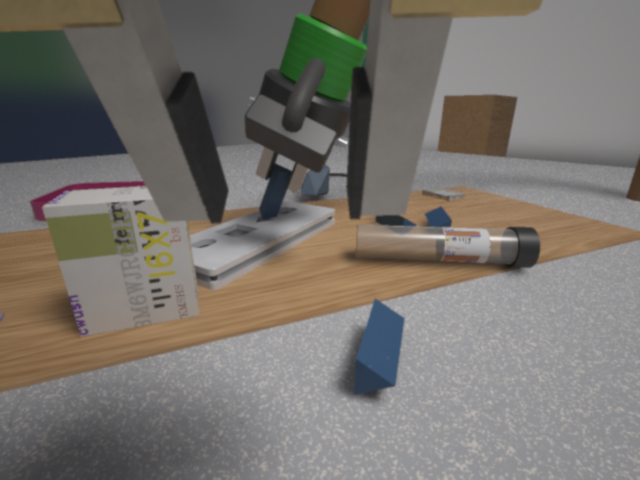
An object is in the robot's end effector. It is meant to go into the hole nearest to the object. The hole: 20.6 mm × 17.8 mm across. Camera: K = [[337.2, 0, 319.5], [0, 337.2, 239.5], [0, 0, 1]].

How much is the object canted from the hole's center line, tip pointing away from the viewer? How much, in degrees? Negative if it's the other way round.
14
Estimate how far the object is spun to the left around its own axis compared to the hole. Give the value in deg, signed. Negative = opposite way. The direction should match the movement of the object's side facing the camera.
-22
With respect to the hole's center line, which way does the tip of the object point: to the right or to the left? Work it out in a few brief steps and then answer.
Tip at (266, 215)
50 mm back along its center line: (282, 170)
If it were straight, that would be at (263, 164)
The difference has a component of 18.3 px to the right
At about 1.08 px/mm, that's 18.3 / 1.08 = 16.9 mm
Its back end leans asin(16.9 / 50) = 20° that way, so its tip points to the left
=> left
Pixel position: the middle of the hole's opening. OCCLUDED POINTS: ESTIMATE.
(263, 219)
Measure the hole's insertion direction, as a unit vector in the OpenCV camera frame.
[0.00, 0.93, 0.36]
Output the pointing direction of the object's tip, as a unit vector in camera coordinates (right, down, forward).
[-0.38, 0.79, 0.49]
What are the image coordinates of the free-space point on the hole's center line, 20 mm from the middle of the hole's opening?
(262, 199)
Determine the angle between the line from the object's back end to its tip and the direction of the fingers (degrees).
0°
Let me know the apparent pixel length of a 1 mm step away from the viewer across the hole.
0.3
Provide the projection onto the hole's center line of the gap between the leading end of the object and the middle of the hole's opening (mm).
3.4 mm
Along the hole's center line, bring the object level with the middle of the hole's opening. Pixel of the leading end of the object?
(266, 218)
